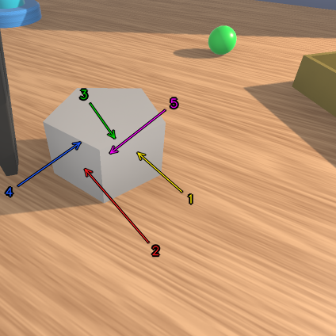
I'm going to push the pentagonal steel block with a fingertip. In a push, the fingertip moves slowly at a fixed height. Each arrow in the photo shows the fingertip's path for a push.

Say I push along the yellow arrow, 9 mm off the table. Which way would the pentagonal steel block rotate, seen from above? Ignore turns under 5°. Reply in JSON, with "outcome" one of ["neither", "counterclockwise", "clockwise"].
{"outcome": "counterclockwise"}
